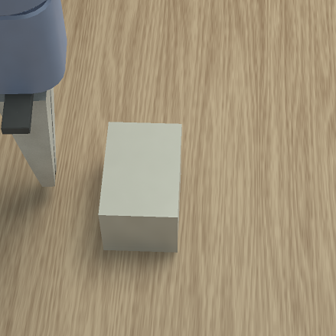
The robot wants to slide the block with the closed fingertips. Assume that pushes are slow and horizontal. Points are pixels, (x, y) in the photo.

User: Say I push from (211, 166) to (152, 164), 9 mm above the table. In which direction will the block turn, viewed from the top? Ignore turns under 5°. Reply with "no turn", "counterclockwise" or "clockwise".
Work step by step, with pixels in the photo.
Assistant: In the photo, it goes mostly left.
The center of mass is at (142, 186). Projected to the push's height, it's at (143, 197).
The push's line passes above the center of mass.
Pushing left, above the center of mass, turns it counterclockwise.
Answer: counterclockwise
